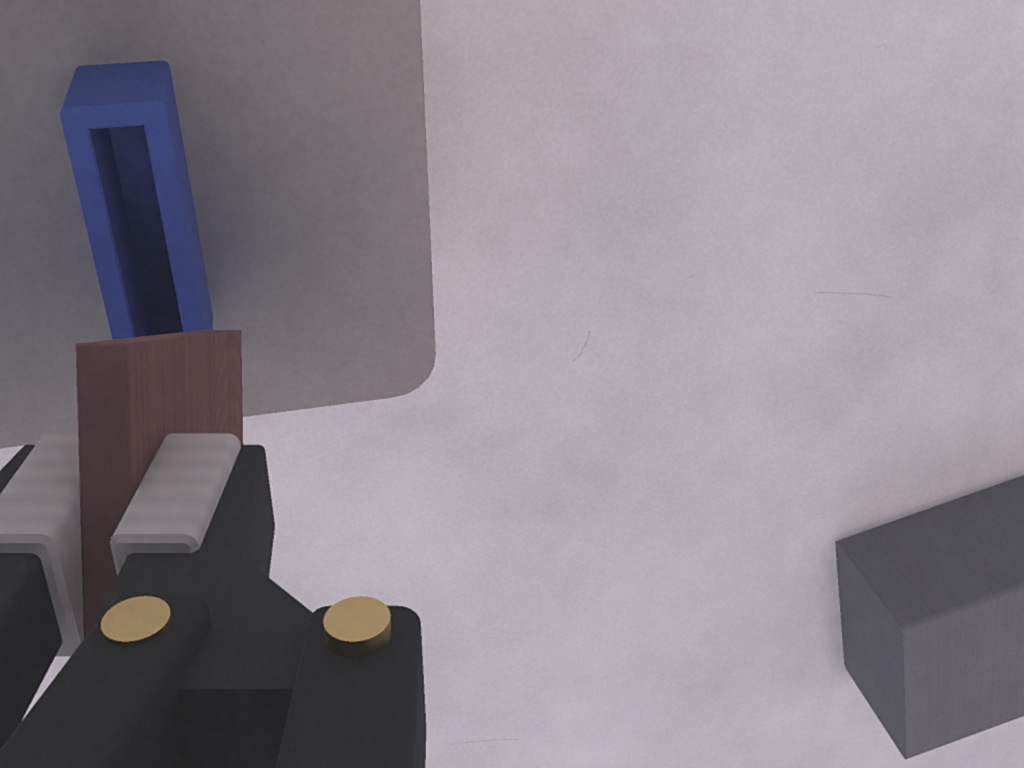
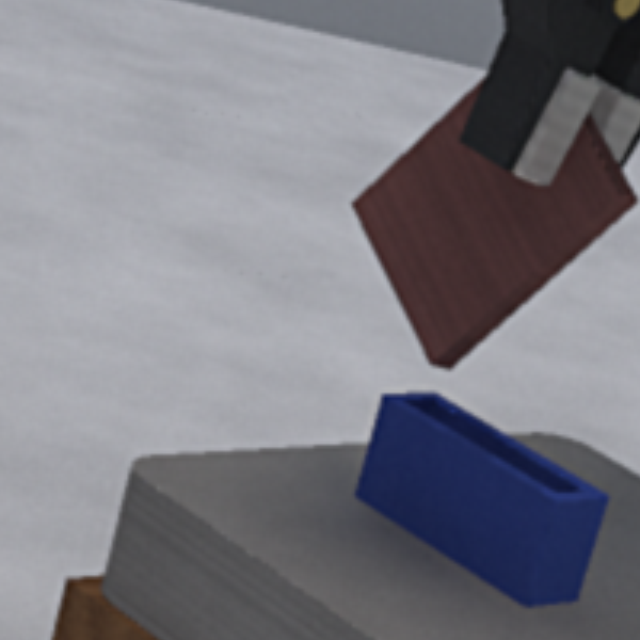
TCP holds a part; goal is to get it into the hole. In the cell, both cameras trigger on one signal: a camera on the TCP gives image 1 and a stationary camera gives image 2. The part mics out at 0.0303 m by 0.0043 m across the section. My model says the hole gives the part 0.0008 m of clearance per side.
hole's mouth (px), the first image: x=142, y=255
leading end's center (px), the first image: x=225, y=457
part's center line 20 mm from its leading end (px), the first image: x=172, y=487
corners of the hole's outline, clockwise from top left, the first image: x=89, y=130, x=143, y=125, x=189, y=365, x=142, y=370
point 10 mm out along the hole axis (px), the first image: x=138, y=294
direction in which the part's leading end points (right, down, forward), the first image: [0.00, -0.07, 1.00]
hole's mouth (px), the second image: x=493, y=444
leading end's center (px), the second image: x=398, y=286
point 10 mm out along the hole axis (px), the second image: x=512, y=379
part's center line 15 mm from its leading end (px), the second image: x=470, y=220
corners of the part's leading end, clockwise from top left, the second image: x=349, y=204, x=369, y=211, x=448, y=371, x=429, y=365
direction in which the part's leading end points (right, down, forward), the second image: [-0.66, 0.60, 0.45]
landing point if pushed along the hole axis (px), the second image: x=369, y=391
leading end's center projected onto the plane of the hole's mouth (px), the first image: x=224, y=384
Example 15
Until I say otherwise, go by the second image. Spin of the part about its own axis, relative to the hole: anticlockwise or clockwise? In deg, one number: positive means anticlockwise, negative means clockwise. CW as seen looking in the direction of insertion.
-3
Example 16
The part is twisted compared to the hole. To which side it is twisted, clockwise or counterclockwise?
Clockwise
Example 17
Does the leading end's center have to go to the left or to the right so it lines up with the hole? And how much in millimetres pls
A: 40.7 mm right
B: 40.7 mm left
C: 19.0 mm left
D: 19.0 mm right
D
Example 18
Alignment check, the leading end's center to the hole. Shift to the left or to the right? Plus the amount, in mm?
19.0 mm right
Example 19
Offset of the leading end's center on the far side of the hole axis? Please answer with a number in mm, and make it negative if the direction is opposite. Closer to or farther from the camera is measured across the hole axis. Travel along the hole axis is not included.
8.0
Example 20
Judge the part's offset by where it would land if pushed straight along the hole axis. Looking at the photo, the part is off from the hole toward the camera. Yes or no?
No
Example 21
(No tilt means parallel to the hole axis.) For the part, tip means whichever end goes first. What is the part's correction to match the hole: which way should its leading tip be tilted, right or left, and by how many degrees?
Right, 29 degrees
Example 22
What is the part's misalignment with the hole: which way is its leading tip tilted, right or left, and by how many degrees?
Left, 29 degrees
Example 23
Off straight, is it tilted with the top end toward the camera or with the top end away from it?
Top toward
